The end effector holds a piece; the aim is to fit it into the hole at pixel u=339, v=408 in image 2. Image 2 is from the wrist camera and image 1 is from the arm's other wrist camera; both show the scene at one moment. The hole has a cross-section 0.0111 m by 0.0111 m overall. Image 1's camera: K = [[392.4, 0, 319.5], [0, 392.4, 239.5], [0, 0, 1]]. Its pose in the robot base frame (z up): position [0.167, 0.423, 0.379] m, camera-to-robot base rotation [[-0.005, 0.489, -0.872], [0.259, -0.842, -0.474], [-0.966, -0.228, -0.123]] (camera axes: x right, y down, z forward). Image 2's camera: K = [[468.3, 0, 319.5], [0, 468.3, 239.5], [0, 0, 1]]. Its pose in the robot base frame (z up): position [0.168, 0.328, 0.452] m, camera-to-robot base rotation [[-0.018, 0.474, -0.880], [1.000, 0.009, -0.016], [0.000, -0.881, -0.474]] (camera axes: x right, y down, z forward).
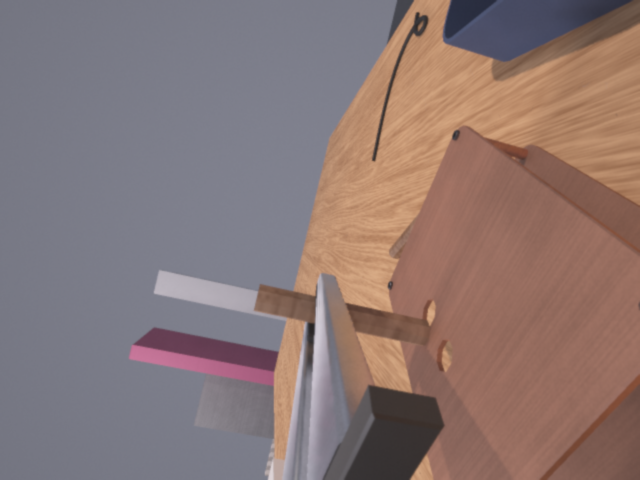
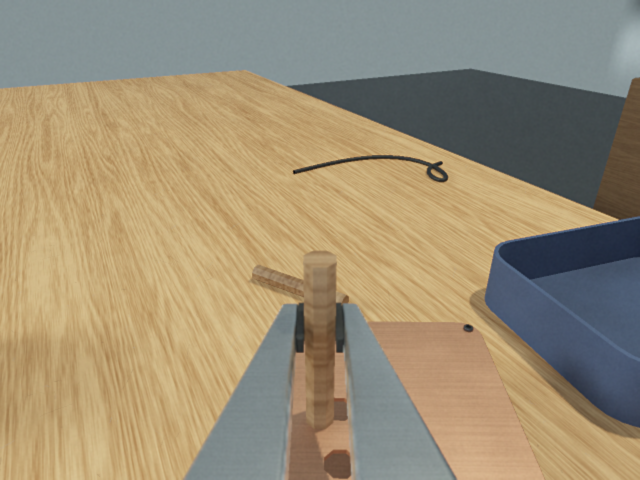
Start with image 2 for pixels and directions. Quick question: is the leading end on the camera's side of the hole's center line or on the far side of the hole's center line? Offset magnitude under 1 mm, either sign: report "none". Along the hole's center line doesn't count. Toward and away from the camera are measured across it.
camera's side

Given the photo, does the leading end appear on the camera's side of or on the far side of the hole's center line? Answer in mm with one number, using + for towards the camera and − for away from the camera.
4.6

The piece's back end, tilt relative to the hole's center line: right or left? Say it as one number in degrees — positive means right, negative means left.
0

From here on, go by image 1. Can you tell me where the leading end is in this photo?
x=424, y=333

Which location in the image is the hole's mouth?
x=428, y=312

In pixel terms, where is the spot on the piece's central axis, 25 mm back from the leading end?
x=365, y=320

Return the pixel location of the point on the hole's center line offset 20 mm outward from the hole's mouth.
x=382, y=302

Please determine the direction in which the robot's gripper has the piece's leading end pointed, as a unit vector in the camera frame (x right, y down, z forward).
[0.97, 0.23, 0.12]

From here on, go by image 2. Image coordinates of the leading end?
x=319, y=417

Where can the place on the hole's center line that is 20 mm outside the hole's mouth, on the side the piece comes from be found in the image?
x=340, y=369

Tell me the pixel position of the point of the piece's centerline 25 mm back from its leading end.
x=319, y=367

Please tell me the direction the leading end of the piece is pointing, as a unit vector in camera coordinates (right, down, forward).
[0.00, 0.88, 0.47]

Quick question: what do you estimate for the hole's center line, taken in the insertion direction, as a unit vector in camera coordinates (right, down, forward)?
[0.00, 0.88, 0.47]

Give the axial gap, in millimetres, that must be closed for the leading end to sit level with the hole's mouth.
0.1 mm

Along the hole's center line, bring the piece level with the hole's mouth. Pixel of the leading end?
x=319, y=418

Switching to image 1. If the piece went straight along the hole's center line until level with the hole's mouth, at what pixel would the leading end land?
x=424, y=333
